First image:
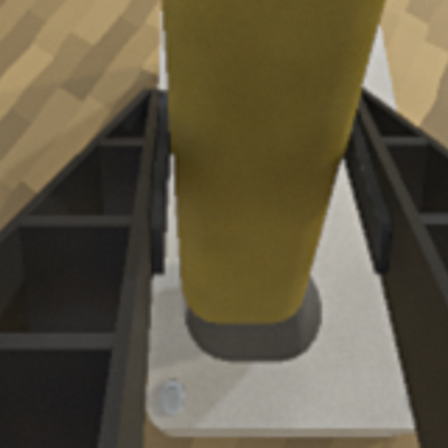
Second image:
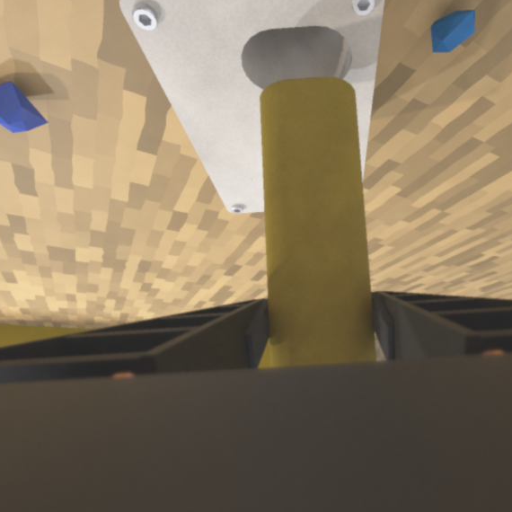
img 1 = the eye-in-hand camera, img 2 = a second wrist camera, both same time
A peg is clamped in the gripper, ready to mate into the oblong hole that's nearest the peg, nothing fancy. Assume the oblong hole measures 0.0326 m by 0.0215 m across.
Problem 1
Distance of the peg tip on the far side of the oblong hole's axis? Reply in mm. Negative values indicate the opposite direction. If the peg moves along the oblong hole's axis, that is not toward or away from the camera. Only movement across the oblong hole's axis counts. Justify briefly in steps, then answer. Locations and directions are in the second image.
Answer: Tip at (307, 96), oblong hole at (296, 62)
Gap along the axis ≈ 9.1 mm
Pushed straight in, it lands at (306, 71)
Its miss has a component of 9.9 px to the far side
Scale that way ≈ 2.89 px/mm
Offset = 9.9 / 2.89 = 3.4 mm
So: 3.4
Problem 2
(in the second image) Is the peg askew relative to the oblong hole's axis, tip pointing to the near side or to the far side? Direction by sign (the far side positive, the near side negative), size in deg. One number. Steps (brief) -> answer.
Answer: If it were straight, the peg would be seen about 46° from end-on
It's seen about 53° from end-on
Its rear end leans 53 - 46 = 7° to the far side, so its tip points to the near side
So: -7
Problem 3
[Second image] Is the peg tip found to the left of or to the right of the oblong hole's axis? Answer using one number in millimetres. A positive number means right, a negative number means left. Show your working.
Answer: Tip at (307, 96), oblong hole at (296, 62)
Gap along the axis ≈ 9.1 mm
Pushed straight in, it lands at (306, 71)
Its miss has a component of 8.9 px right
Scale that way ≈ 3.33 px/mm
Offset = 8.9 / 3.33 = 2.7 mm
So: 2.7
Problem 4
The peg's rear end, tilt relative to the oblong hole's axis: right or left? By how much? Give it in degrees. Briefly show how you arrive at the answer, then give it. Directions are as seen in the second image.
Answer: Tip at (307, 96)
50 mm back along its center line: (317, 259)
If it were straight, that would be at (315, 250)
The difference has a component of 1.6 px right
At about 3.68 px/mm, that's 1.6 / 3.68 = 0.4 mm
Its rear end leans asin(0.4 / 50) = 0° that way
So: 0°
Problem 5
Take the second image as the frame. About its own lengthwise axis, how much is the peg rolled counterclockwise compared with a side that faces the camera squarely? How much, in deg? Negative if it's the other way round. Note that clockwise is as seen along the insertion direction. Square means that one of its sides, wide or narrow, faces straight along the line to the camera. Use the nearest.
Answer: 1
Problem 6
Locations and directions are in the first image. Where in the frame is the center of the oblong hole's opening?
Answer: (252, 305)
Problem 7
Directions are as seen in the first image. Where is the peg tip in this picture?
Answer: (242, 280)
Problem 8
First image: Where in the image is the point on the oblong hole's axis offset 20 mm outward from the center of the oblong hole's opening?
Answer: (257, 288)
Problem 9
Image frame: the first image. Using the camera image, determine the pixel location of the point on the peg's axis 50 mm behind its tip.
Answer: (252, 181)
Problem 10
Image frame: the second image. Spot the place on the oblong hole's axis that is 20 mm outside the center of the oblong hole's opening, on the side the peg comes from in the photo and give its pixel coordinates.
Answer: (299, 118)
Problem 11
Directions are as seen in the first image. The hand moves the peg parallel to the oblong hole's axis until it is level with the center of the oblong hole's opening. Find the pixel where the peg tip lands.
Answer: (241, 288)
